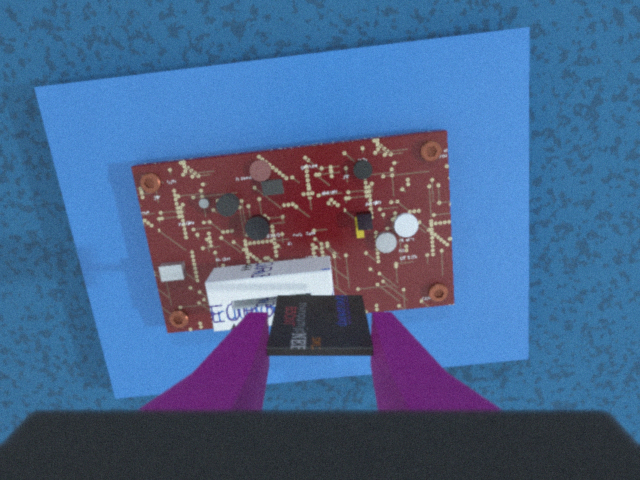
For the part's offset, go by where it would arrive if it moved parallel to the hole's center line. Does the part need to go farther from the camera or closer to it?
Farther from the camera, by 7.5 mm.
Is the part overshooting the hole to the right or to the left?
right
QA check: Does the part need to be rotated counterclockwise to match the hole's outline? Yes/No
Yes
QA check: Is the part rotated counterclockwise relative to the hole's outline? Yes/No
No
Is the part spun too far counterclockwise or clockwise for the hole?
Clockwise
